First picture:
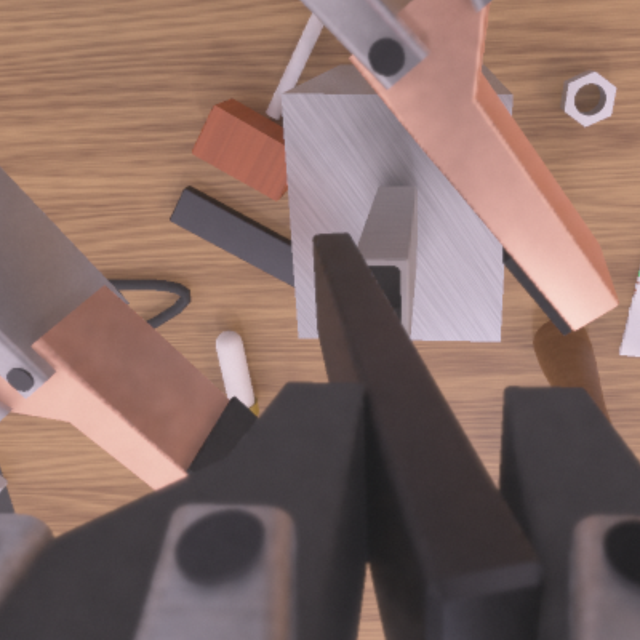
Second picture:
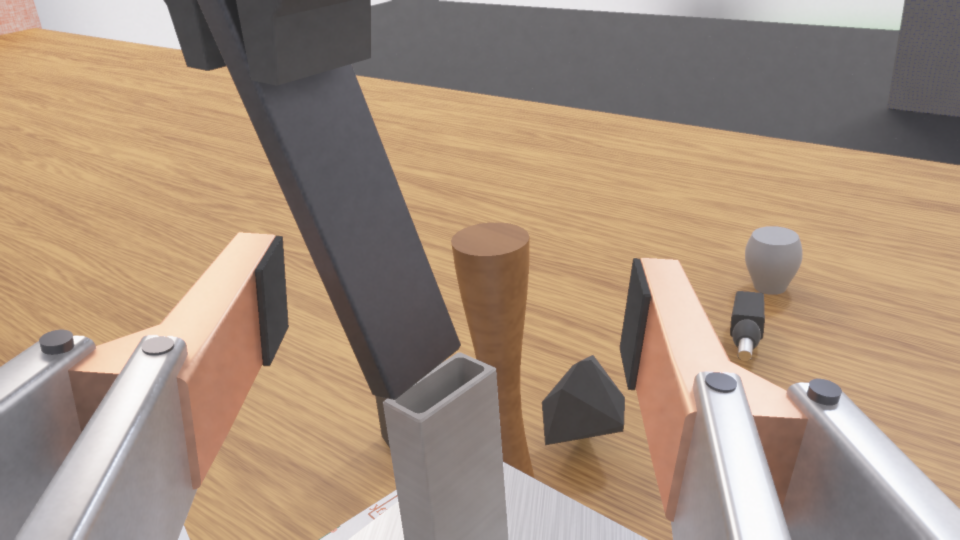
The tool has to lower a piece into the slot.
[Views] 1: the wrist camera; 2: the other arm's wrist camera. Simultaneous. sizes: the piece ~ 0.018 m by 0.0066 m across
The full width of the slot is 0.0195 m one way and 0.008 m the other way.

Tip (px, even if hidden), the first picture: (333, 282)
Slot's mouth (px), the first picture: (381, 311)
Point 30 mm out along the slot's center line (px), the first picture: (364, 397)
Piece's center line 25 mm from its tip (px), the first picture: (352, 337)
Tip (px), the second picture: (418, 372)
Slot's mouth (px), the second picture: (440, 383)
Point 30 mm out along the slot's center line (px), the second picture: (425, 249)
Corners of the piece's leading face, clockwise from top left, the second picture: (377, 396), (440, 346), (459, 349), (394, 400)
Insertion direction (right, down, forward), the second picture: [0.07, 0.89, 0.46]
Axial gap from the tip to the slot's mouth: 12.0 mm
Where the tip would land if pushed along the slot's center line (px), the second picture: (425, 425)
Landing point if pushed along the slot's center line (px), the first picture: (343, 257)
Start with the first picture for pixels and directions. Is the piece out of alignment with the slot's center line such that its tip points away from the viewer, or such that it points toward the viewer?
Away
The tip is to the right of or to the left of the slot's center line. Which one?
Left
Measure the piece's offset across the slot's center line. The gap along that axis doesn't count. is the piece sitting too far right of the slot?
no
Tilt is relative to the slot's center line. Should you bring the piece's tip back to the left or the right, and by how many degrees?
The right, 13°
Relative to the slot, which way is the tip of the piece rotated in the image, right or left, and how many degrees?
Left, 13 degrees
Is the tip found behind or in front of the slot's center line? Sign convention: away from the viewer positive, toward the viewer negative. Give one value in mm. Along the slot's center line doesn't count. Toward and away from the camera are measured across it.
-8.8
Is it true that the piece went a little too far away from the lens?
No
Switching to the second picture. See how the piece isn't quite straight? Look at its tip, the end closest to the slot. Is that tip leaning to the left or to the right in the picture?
Right
